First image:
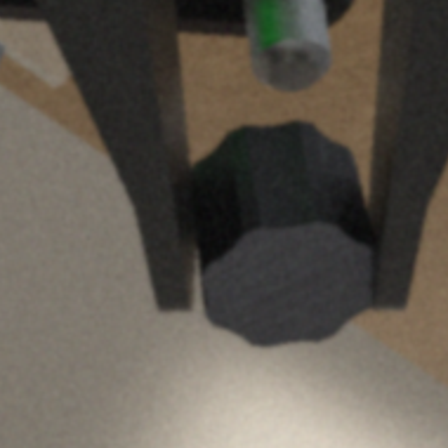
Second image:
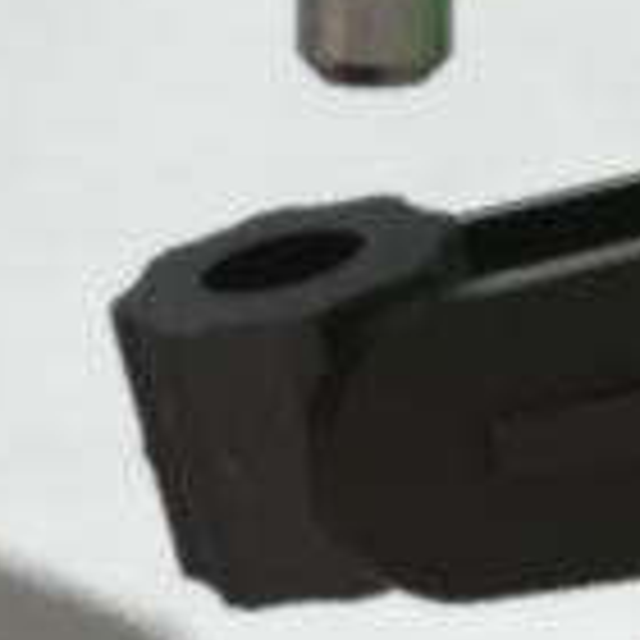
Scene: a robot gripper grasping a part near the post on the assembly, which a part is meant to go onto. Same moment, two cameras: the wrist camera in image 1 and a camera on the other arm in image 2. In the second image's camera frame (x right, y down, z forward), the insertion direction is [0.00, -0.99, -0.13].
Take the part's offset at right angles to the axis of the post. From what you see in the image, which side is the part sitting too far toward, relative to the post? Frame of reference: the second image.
The left

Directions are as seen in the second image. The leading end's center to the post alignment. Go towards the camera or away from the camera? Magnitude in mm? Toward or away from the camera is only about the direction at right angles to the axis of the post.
6.0 mm away

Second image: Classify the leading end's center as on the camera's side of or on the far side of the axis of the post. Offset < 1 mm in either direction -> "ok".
Camera's side

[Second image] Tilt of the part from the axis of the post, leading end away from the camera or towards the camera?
Towards

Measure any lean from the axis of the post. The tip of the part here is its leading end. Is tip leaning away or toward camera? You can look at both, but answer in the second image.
toward

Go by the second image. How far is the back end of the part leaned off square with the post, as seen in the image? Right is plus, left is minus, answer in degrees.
13°

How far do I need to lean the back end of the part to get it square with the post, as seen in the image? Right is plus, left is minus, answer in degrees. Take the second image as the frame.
-13°
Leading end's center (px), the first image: (272, 184)
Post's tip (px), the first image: (293, 76)
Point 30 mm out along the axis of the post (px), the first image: (330, 336)
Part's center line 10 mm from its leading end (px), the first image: (284, 251)
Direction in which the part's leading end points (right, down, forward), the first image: [-0.14, -0.78, 0.61]
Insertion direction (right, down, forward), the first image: [-0.12, -0.92, 0.38]
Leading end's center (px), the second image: (282, 260)
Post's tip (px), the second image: (374, 82)
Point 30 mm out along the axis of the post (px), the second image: (374, 630)
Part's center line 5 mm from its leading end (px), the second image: (305, 349)
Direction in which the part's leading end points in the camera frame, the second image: [-0.23, -0.94, -0.26]
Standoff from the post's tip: 8.4 mm
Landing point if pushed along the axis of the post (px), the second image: (281, 97)
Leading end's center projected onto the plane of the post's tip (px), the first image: (263, 117)

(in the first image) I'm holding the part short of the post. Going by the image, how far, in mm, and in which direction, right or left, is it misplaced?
3.7 mm, left

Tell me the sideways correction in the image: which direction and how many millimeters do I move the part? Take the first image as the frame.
Right, 3.7 mm
